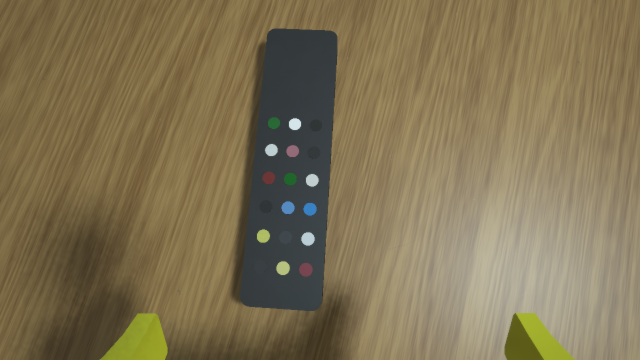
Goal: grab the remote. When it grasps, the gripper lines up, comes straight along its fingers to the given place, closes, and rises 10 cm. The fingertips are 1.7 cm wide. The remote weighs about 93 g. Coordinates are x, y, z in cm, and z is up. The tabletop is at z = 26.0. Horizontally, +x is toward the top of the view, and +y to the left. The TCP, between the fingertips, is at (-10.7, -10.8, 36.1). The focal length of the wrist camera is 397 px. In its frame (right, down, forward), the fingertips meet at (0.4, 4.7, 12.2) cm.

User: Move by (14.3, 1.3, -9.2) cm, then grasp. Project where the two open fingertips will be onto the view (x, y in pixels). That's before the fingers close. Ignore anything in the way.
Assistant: (224, 62) and (397, 59)

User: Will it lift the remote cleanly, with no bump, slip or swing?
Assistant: Yes.

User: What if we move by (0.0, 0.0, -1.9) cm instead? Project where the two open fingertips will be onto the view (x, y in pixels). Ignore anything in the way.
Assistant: (184, 323) and (485, 323)

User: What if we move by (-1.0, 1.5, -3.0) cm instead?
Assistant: (153, 347) and (435, 347)

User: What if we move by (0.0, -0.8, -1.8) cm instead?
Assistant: (205, 324) and (509, 323)

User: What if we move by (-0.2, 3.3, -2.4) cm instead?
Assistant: (100, 325) and (387, 325)

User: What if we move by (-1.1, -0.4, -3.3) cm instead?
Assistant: (206, 348) and (484, 348)

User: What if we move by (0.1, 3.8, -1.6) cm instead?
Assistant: (75, 320) and (376, 320)
